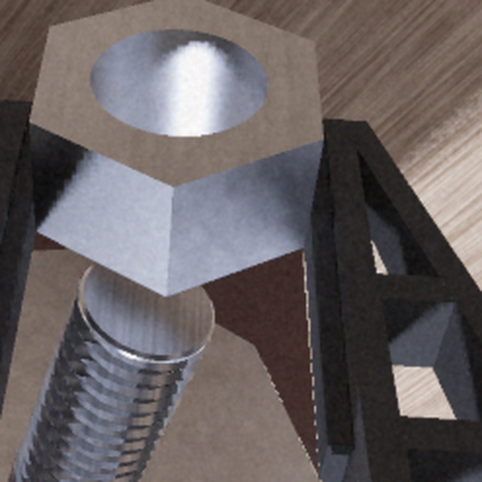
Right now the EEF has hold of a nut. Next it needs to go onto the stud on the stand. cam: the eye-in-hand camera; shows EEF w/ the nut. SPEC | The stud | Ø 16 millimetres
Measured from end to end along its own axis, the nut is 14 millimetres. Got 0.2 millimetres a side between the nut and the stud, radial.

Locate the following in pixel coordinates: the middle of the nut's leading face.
(172, 189)
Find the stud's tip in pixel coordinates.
(148, 301)
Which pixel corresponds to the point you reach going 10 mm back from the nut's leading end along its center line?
(177, 110)
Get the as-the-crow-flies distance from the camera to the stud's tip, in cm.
11.8 cm
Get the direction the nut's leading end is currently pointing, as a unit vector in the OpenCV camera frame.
[-0.03, 0.73, 0.69]
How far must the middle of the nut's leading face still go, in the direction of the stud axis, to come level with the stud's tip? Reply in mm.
14 mm
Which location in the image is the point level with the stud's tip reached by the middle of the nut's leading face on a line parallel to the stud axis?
(133, 284)
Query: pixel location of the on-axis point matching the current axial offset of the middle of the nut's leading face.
(189, 207)
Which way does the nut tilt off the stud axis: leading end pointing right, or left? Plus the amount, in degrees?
Right, 14°
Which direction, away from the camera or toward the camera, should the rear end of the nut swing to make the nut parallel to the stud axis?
Away
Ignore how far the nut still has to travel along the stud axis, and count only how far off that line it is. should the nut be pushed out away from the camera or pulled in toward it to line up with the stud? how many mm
pulled in toward the camera, 2 mm
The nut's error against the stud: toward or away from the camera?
Away
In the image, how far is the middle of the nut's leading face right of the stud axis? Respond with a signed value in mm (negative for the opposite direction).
-2
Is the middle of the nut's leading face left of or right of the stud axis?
Left
